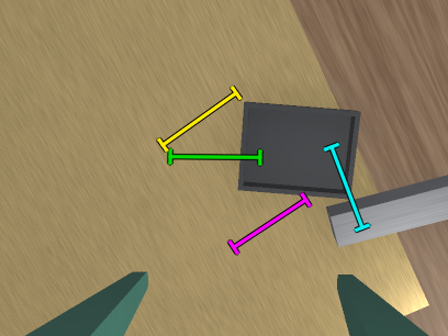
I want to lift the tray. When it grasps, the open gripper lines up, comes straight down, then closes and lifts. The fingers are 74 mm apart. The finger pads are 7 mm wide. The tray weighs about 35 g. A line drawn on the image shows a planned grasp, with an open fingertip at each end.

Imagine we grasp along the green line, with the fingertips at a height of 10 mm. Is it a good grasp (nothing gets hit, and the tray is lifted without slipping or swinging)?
Yes.
